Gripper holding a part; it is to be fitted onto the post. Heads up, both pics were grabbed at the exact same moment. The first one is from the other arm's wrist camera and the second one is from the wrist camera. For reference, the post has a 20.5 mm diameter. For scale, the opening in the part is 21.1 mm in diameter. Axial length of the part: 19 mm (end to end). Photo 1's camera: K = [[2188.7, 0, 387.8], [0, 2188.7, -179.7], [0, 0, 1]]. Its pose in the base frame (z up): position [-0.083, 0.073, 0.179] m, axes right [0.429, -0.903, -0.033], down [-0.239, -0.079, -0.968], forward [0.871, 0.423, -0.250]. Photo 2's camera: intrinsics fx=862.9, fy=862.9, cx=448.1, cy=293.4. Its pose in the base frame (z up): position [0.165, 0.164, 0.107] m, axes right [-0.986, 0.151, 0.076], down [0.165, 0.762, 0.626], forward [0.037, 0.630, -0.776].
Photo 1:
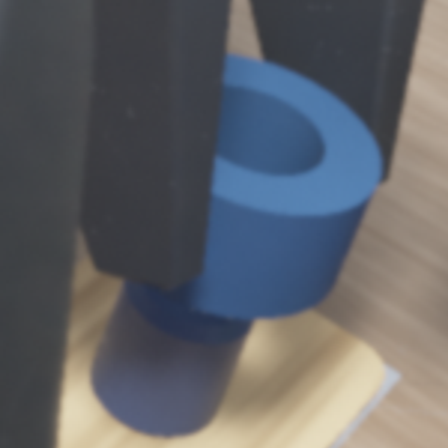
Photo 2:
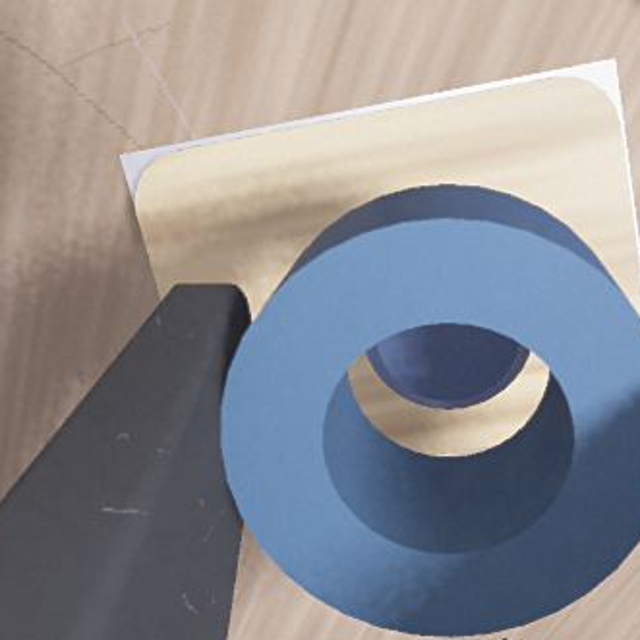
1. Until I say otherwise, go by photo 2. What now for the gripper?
It's lined up and straight, so push it straight on.
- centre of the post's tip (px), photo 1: (194, 287)
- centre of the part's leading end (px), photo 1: (215, 232)
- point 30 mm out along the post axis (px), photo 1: (259, 124)
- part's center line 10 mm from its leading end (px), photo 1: (236, 178)
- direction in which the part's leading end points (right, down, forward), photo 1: [-0.33, 0.86, 0.39]
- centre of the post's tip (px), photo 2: (448, 333)
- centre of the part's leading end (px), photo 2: (448, 364)
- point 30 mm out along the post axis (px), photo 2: (447, 446)
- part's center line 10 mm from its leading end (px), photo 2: (448, 402)
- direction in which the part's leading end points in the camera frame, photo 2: [0.00, -0.27, 0.96]
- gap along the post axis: 10.2 mm
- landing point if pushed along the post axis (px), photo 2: (448, 334)
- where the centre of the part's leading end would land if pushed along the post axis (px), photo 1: (194, 286)
